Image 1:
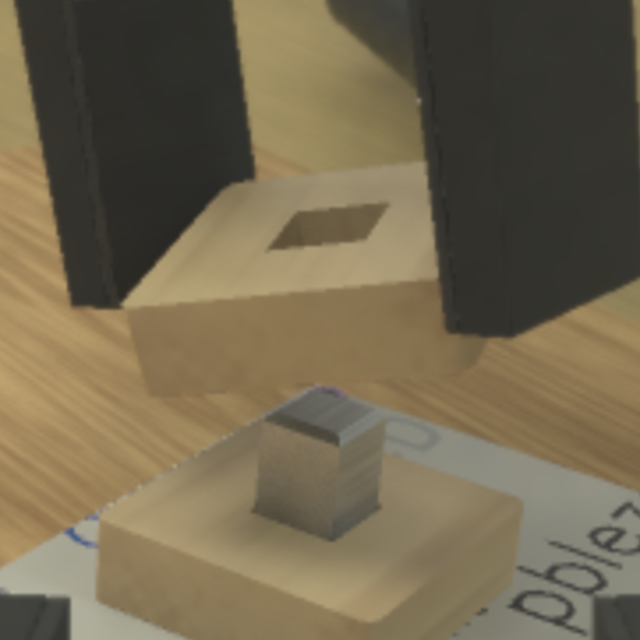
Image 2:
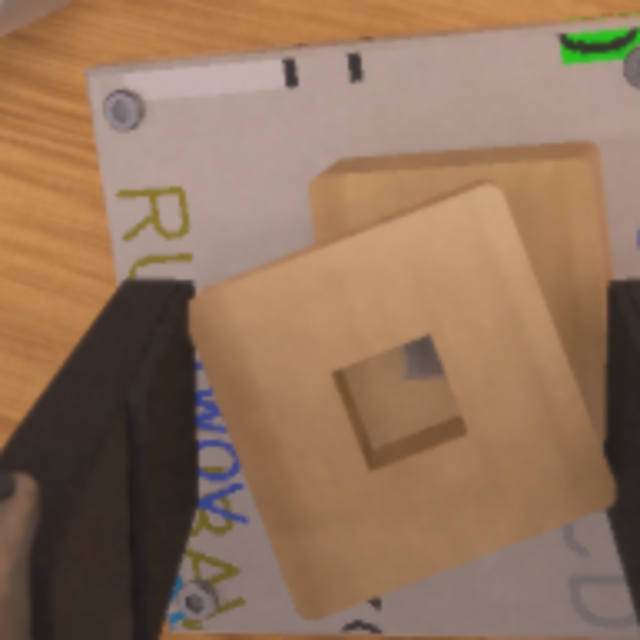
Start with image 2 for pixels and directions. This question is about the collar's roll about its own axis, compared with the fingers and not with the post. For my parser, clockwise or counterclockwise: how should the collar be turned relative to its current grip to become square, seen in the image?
clockwise

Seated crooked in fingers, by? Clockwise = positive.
-21°

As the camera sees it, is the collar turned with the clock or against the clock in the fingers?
against

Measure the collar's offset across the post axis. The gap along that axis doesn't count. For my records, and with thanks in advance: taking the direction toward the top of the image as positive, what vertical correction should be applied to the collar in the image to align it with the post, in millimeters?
+1.1 mm

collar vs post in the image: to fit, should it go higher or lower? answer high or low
high

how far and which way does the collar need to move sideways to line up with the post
1.1 mm right

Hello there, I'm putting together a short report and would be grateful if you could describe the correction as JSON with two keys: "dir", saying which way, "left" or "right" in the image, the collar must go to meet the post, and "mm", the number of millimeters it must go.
{"dir": "right", "mm": 1.1}

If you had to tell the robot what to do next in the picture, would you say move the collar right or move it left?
I'd say move it right.

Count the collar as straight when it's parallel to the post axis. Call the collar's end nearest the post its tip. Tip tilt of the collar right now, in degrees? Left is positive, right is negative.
+14°

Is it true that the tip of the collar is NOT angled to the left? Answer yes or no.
no

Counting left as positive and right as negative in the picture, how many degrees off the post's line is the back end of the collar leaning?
-14°

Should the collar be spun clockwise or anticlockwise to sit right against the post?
clockwise

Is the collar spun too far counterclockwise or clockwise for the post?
Counterclockwise

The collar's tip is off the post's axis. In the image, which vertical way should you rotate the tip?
Up

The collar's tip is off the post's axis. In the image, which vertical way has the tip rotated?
Down
